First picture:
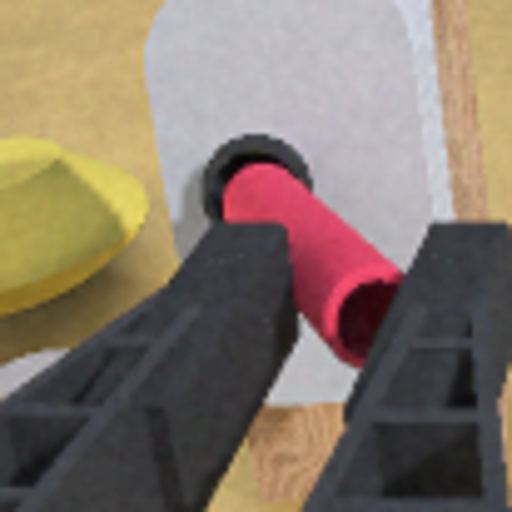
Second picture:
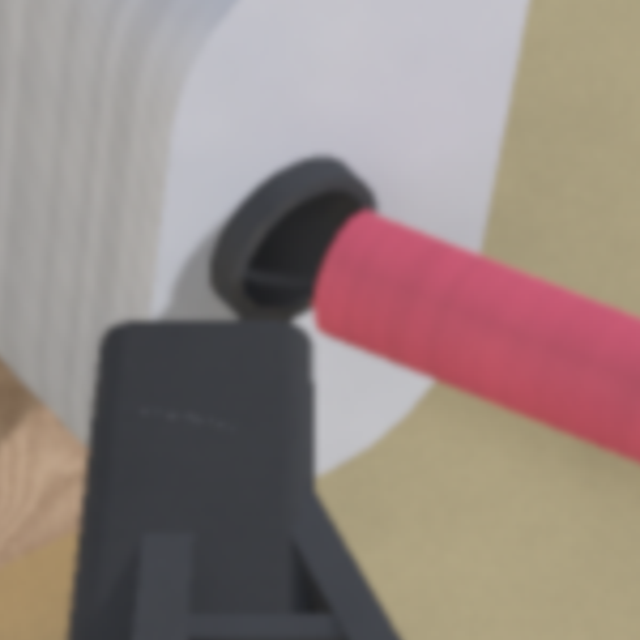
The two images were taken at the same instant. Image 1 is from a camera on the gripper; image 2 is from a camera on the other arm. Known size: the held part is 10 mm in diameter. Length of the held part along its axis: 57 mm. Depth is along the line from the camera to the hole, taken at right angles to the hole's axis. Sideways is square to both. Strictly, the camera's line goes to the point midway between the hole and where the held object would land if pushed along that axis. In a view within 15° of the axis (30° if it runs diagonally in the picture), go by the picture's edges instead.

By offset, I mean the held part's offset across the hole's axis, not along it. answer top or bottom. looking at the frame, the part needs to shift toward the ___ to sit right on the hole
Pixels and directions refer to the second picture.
bottom
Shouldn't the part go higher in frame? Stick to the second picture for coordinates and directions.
No
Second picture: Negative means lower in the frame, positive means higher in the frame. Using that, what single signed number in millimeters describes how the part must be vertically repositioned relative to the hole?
-1.1 mm
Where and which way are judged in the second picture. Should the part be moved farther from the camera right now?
No
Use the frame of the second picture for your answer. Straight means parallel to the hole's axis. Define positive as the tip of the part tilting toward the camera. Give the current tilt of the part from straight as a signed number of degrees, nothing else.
8
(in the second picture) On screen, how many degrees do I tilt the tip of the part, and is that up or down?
20°, up
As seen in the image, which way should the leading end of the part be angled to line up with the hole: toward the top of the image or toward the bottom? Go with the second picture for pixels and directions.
top
